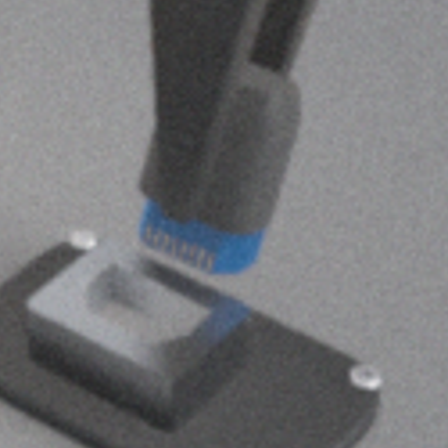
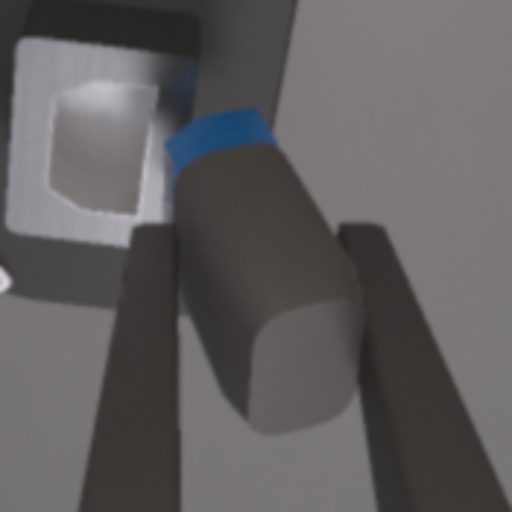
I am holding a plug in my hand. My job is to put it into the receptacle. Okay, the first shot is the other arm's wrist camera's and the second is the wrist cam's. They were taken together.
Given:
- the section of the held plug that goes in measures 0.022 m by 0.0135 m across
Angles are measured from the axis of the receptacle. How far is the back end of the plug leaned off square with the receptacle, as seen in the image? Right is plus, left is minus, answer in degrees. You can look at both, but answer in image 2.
19°
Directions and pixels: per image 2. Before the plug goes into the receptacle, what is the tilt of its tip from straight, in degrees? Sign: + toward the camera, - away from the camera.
+2°
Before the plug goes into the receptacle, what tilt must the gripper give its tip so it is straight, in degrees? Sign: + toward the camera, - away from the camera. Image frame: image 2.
-2°
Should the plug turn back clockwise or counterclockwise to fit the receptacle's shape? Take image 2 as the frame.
clockwise
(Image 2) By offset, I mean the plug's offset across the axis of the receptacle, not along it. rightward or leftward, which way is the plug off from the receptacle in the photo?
rightward
